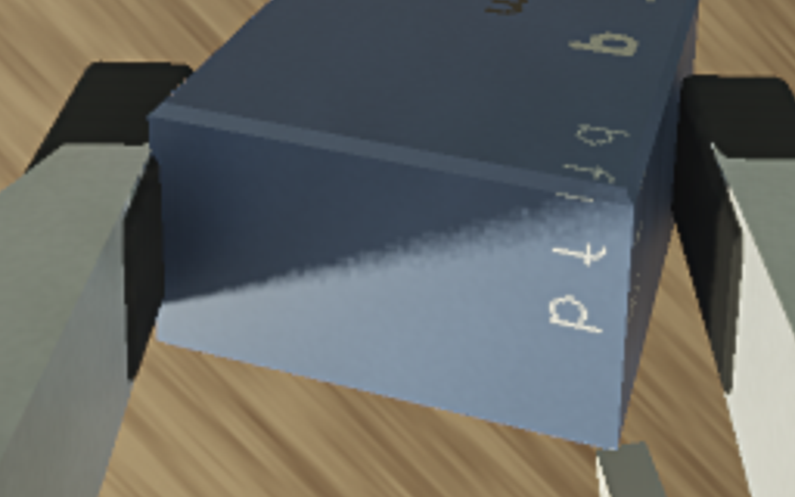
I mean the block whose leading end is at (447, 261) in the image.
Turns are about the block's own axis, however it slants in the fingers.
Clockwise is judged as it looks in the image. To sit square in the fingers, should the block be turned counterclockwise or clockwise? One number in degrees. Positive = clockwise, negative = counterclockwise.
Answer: -17

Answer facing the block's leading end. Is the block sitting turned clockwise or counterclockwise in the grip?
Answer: counterclockwise
